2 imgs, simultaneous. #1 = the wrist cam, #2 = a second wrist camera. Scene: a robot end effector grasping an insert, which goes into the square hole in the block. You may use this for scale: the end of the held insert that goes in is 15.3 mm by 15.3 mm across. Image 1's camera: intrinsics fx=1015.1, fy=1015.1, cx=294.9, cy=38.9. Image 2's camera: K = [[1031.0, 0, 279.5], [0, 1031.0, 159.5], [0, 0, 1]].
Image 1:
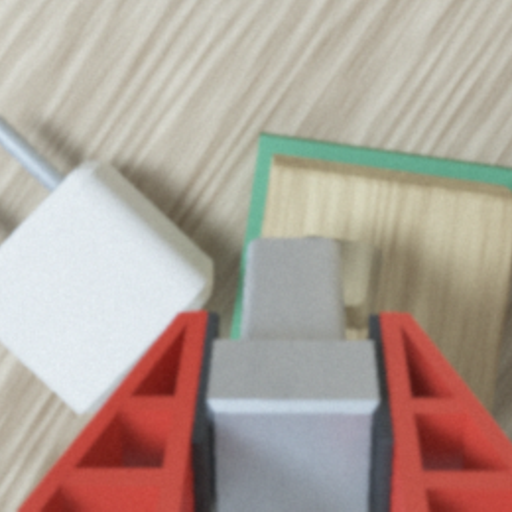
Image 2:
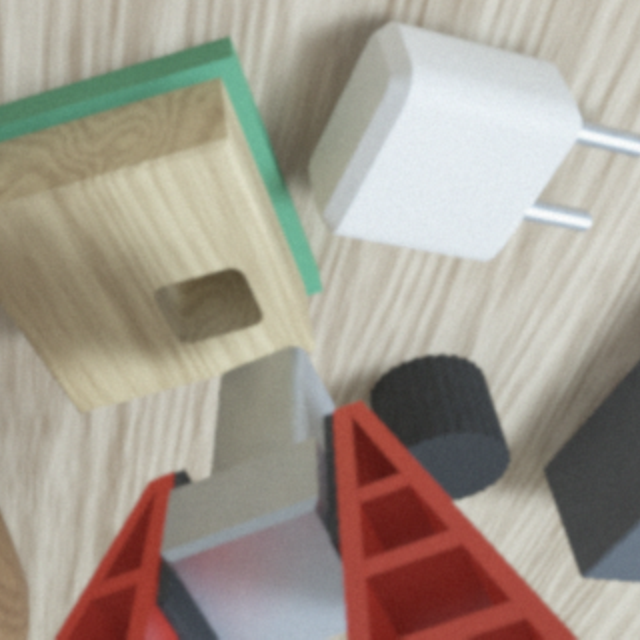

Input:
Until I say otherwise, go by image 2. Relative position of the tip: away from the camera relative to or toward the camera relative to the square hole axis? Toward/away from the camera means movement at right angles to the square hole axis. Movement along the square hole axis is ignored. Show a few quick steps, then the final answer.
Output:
Image 2: tip at [277, 392], square hole at [209, 307]
Image 1: tip at [294, 274], square hole at [335, 282]
Let g be the gap along the axis, d the offset away from image 2's camera, and s the offset to the right in image 2
s ≈ 9.7 mm
In image 2 it looks 14.9 mm out along the axis: 0.75 g + 0.66 d - 0.02 s = 14.9
In image 1 it looks -2.9 mm out along the axis: 0.27 g - 0.79 d - 0.54 s = -2.9
Solving: g = 17.5 mm, d = 3.0 mm
Answer: Away
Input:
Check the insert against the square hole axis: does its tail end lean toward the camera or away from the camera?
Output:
Toward
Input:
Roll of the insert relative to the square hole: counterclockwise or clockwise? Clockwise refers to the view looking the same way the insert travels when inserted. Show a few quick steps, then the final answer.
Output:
Across its tip, its midline runs from [238, 407] to [316, 377]
Matched to the square hole, that would run from [235, 402] to [318, 382]
So it's rolled about 8° counterclockwise
Answer: Counterclockwise
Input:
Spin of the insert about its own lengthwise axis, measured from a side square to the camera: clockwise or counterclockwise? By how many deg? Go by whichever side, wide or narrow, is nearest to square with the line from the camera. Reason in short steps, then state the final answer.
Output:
Across its tip, its midline runs from [238, 407] to [316, 377]
Square to the camera, that would run from [233, 392] to [320, 393]
So it's rolled about 25° counterclockwise
Answer: 25 deg counterclockwise
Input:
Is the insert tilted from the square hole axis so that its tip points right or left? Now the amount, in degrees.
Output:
6 deg right
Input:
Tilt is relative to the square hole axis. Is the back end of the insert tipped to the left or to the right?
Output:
left
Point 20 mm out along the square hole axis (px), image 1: [342, 316]
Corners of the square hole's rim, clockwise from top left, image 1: [297, 233], [385, 245], [372, 332], [284, 320]
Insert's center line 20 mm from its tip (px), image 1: [293, 354]
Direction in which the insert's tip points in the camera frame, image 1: [0.00, -0.37, 0.93]
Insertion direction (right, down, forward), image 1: [-0.03, -0.03, 1.00]
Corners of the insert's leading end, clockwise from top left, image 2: [219, 374], [298, 343], [334, 410], [256, 439]
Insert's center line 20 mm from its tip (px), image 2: [276, 472]
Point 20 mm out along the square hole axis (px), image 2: [217, 402]
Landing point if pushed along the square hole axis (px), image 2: [265, 311]
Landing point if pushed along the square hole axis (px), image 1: [291, 249]
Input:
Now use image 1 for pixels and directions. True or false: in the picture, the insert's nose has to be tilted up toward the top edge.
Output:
False
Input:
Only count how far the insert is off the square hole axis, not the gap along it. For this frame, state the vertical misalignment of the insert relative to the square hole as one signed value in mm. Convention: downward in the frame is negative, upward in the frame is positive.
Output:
+6.3 mm
